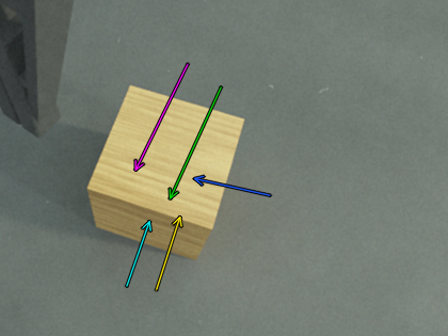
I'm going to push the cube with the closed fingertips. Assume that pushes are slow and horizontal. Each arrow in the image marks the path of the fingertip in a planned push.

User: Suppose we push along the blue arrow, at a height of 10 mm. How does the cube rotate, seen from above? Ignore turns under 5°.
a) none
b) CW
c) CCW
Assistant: c
